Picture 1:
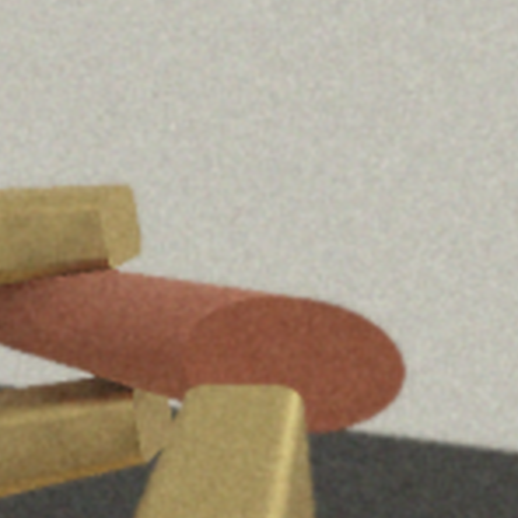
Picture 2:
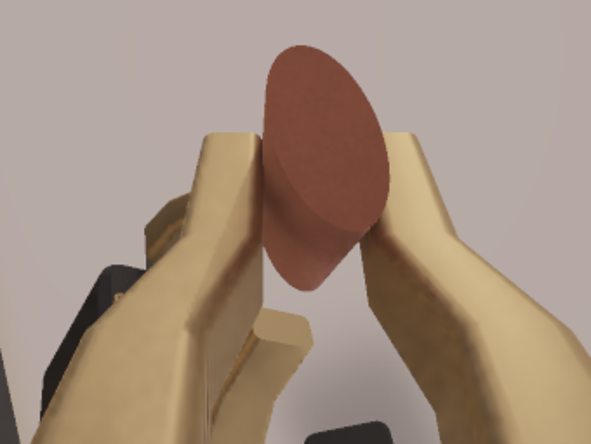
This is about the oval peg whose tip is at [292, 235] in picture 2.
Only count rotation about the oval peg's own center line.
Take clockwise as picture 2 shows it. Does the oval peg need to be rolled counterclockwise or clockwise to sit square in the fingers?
clockwise
